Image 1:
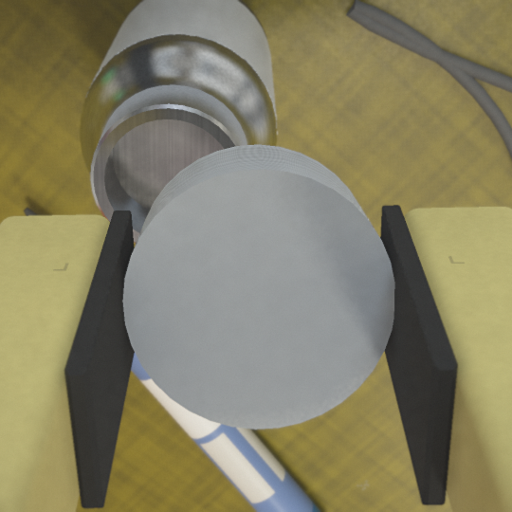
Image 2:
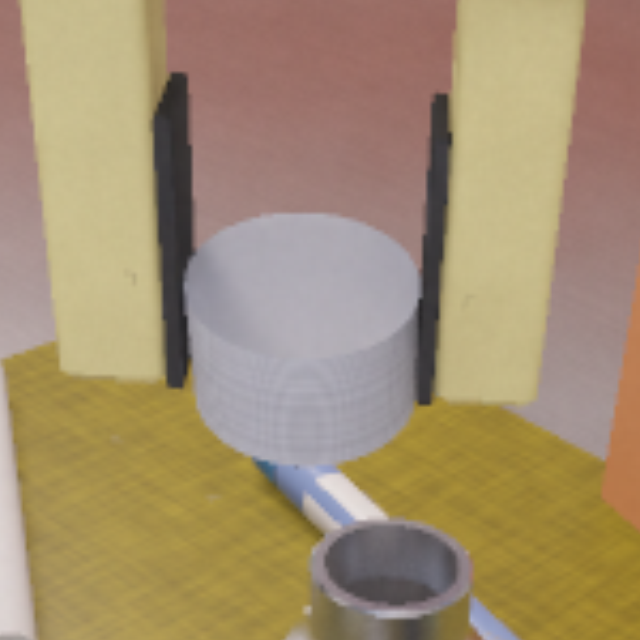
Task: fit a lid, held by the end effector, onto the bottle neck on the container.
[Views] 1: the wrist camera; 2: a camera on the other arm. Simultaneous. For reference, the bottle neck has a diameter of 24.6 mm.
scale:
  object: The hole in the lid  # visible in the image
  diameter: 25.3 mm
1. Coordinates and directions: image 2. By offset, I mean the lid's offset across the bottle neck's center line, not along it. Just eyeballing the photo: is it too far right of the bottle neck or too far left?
It's too far left.
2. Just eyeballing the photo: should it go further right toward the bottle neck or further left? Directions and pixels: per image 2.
It should go further right.
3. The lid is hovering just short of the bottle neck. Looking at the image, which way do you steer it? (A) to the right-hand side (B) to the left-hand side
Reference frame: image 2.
A
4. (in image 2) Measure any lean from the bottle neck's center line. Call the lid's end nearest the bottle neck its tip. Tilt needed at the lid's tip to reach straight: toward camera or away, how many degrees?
Toward, 11.2°
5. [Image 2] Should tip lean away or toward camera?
toward
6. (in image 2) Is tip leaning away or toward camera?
away
